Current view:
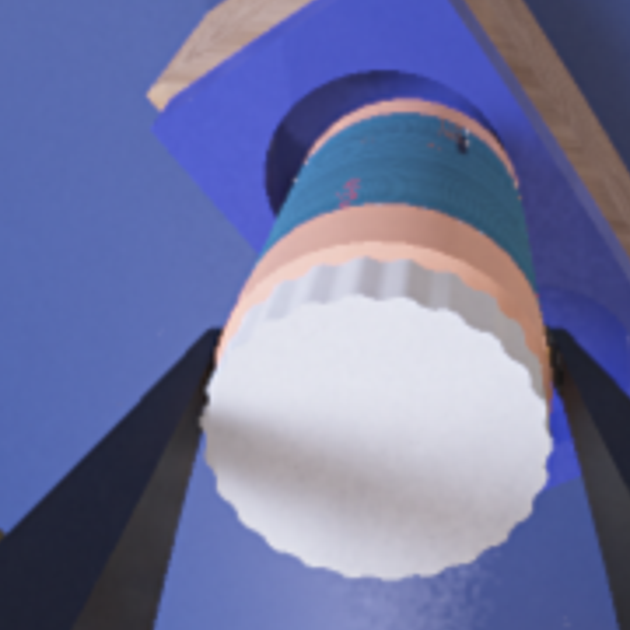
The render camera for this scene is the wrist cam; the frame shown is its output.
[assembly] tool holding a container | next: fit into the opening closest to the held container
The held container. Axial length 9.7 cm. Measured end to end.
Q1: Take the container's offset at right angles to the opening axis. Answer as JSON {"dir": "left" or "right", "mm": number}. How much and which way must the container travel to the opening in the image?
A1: {"dir": "left", "mm": 5.8}
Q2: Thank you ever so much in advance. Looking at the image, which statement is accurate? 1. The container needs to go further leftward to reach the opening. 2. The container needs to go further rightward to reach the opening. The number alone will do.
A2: 1
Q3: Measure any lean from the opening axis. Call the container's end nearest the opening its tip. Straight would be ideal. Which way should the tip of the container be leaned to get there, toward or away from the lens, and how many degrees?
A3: Toward the lens, 9.6°
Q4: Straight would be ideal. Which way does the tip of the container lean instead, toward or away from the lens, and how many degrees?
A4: Away from the lens, 9.6°
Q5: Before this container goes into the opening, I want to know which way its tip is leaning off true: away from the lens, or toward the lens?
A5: Away from the lens
